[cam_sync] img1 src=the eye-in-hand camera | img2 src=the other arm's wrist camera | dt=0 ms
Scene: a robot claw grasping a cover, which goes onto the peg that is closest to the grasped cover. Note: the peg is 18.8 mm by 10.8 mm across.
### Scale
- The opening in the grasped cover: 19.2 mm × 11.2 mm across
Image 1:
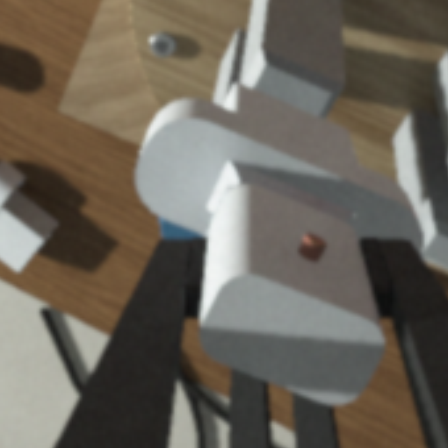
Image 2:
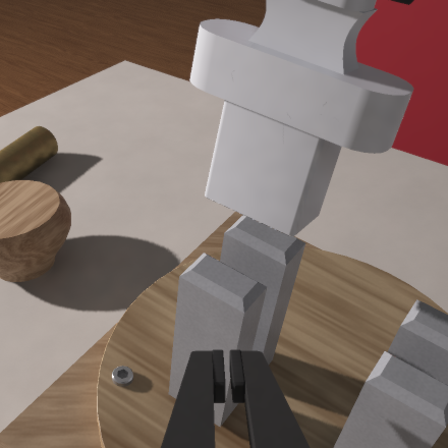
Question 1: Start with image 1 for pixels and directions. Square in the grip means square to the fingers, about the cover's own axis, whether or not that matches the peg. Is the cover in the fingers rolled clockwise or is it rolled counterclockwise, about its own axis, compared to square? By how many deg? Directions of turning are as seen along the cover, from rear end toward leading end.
Clockwise, 23.7 degrees

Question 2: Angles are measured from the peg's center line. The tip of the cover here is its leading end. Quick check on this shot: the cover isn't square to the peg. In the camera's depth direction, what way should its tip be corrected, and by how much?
Toward the camera, 12.9°

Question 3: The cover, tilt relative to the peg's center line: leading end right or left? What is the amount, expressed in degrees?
Left, 3.0 degrees

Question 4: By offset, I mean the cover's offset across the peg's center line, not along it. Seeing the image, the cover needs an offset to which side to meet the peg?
The right

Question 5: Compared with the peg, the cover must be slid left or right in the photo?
Right

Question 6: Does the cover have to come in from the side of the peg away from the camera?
Yes

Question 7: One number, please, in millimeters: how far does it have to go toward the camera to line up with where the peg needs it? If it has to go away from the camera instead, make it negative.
+4.9 mm

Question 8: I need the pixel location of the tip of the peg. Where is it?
(291, 92)

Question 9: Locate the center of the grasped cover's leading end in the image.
(275, 142)

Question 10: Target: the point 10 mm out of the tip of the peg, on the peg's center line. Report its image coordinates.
(289, 115)

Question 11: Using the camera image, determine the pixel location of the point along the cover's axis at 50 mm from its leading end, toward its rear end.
(284, 244)

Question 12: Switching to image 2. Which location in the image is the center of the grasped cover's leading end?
(262, 206)

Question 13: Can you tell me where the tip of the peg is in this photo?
(266, 232)

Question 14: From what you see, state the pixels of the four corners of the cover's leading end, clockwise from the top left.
(202, 196), (235, 177), (320, 214), (292, 238)

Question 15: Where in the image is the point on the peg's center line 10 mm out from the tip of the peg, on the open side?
(272, 202)

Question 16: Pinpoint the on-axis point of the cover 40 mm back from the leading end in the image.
(308, 35)

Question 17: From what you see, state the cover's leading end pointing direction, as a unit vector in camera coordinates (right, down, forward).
[-0.19, 0.79, 0.58]

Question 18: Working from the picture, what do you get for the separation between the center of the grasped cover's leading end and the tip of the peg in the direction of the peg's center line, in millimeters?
12.3 mm

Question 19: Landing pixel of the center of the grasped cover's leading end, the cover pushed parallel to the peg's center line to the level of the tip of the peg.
(254, 243)

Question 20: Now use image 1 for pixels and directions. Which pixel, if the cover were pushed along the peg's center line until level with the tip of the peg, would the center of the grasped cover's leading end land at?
(278, 112)
